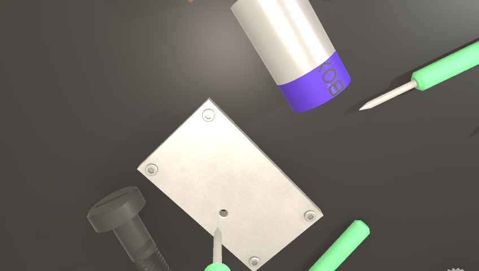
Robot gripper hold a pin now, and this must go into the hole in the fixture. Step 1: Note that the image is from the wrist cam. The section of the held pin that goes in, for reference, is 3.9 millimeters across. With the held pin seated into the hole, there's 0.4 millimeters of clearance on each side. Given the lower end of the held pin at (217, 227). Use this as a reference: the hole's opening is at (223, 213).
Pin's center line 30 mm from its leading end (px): (217, 266)
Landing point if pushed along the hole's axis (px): (218, 214)
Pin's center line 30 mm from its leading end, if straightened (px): (215, 266)
